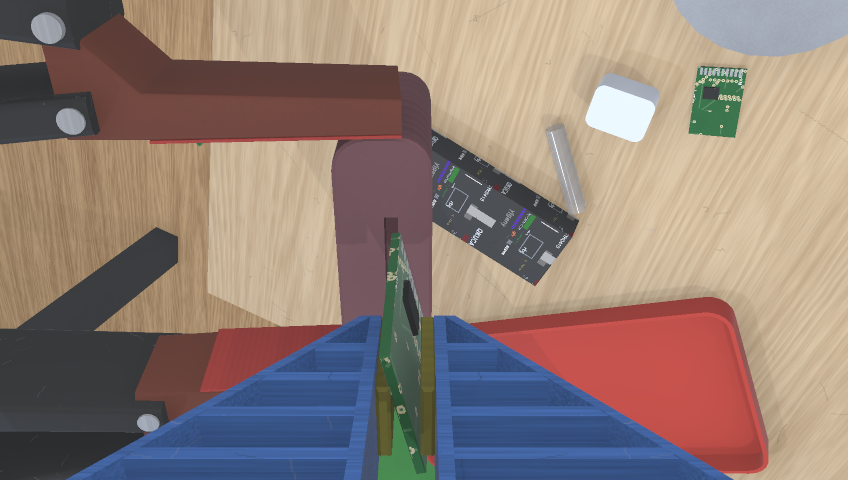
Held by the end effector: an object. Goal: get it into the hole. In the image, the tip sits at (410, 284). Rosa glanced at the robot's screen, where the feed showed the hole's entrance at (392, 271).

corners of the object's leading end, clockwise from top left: (391, 233), (400, 231), (427, 332), (419, 333)
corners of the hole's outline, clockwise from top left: (383, 217), (397, 217), (399, 320), (387, 320)
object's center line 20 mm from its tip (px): (407, 349)
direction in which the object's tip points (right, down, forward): [0.01, -0.48, 0.88]
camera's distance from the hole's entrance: 14.0 cm
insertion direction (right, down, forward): [0.00, -0.49, 0.87]
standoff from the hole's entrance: 6 mm
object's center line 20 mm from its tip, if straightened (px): (408, 351)
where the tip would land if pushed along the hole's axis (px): (410, 268)

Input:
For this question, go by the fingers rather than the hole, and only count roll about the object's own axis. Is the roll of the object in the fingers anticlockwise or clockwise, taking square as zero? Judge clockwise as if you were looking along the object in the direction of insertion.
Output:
anticlockwise

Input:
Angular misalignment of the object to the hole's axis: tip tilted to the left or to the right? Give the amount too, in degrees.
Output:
0.5 deg right

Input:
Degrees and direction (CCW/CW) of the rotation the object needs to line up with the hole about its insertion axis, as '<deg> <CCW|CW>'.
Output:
12.8 CW

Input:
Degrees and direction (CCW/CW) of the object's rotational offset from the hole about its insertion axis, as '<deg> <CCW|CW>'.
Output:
12.8 CCW

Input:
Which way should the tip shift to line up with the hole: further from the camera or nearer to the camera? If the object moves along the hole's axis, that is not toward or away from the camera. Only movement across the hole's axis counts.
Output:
further

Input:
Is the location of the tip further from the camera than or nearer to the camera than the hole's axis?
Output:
nearer
